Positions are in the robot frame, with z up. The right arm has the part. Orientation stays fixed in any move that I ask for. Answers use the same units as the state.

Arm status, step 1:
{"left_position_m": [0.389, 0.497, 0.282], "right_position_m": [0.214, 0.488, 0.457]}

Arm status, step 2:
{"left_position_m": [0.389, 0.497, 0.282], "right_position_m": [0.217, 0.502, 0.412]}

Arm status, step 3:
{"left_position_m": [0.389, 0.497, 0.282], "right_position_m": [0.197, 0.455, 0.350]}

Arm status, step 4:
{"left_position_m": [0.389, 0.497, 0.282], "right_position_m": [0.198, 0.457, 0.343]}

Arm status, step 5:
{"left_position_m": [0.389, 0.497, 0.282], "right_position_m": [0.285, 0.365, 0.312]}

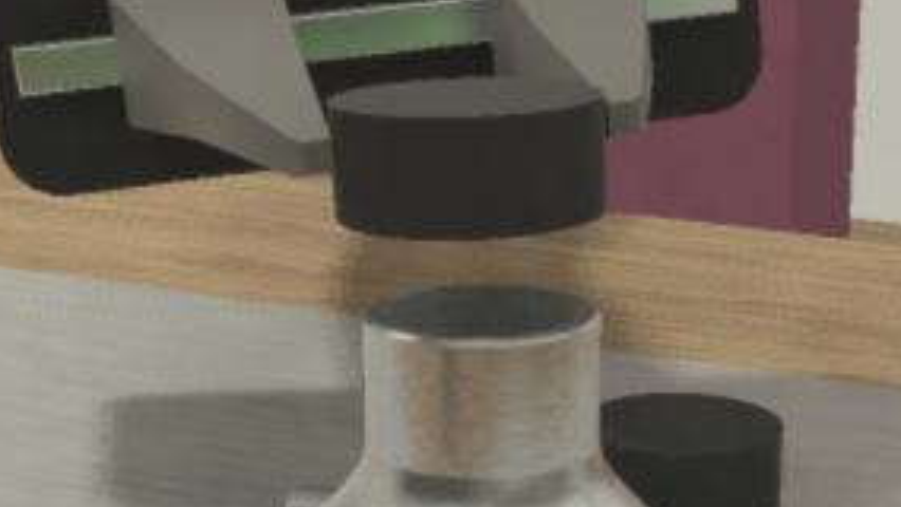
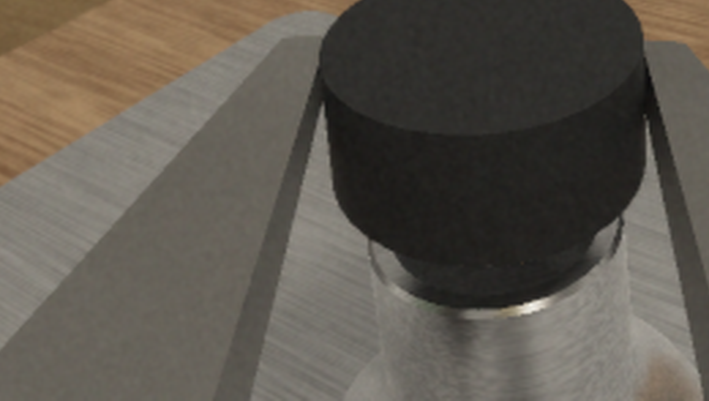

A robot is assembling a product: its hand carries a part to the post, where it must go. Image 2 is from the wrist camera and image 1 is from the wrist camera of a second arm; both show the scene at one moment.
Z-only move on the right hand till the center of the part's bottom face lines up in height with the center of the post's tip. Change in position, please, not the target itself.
[0.000, 0.000, -0.013]
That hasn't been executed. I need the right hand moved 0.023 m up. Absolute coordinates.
[0.285, 0.365, 0.335]
